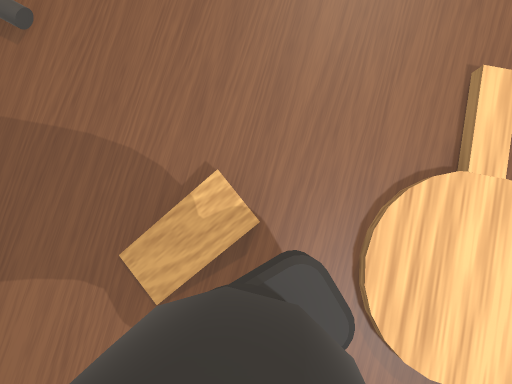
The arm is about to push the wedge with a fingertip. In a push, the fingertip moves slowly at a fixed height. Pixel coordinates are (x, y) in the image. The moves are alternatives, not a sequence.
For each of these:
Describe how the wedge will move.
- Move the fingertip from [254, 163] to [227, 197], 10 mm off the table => It slides along with almost no turn.
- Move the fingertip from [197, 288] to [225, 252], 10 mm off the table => It slides along with almost no turn.
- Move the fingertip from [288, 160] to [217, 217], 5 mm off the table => It slides along with almost no turn.
